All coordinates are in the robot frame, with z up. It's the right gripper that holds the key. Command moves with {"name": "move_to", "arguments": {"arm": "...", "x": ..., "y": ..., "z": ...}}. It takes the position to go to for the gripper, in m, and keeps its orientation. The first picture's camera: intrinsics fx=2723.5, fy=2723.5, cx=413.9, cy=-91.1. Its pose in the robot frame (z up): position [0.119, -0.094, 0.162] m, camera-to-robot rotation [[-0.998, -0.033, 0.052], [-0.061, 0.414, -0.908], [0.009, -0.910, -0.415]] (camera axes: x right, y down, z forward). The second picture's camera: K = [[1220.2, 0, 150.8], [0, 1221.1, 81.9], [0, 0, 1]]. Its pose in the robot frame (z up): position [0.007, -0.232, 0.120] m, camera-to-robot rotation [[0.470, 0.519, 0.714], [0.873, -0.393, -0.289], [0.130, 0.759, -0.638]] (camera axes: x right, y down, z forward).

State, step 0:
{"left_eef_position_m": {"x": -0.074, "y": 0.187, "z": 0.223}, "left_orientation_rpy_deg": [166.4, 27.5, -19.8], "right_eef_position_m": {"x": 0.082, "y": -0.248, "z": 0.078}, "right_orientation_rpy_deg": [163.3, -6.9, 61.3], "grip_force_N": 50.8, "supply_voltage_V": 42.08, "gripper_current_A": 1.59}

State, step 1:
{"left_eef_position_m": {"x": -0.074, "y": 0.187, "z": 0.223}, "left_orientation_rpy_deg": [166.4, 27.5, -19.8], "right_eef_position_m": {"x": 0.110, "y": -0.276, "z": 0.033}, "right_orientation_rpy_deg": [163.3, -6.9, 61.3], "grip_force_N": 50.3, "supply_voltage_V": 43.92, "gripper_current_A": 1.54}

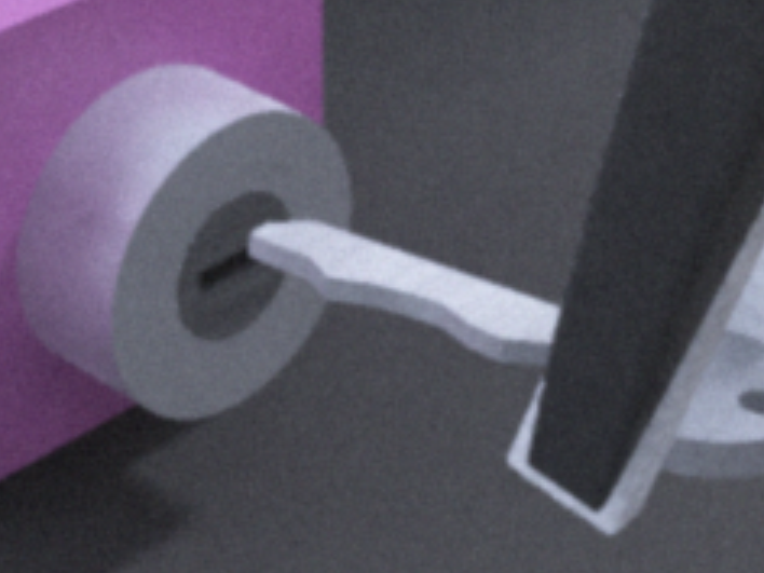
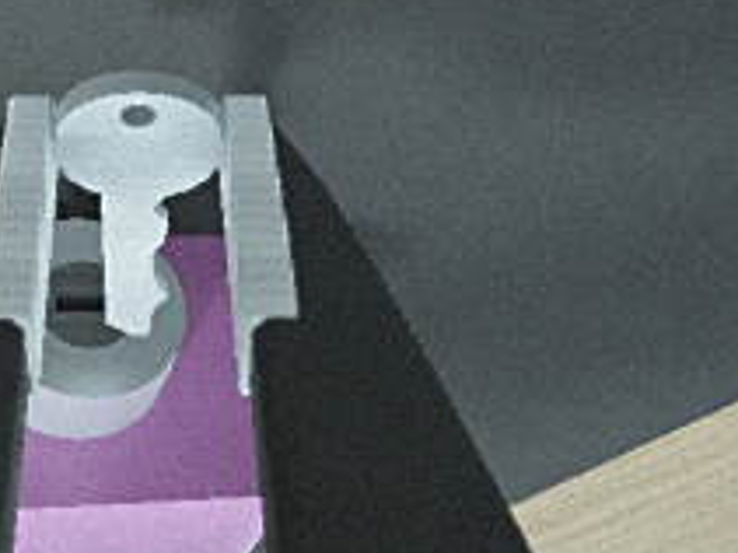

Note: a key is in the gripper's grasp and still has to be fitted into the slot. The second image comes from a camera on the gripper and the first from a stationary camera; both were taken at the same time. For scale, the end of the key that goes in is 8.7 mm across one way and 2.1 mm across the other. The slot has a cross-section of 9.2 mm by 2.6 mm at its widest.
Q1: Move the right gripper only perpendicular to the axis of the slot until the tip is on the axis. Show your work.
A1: Now at {"x": 0.110, "y": -0.276, "z": 0.033}
Move by {"x": -0.003, "y": -0.004, "z": -0.009}
x: 0.110 - 0.003 = 0.107
y: -0.276 - 0.004 = -0.280
z: 0.033 - 0.009 = 0.024
=> {"name": "move_to", "arguments": {"arm": "right", "x": 0.107, "y": -0.280, "z": 0.024}}
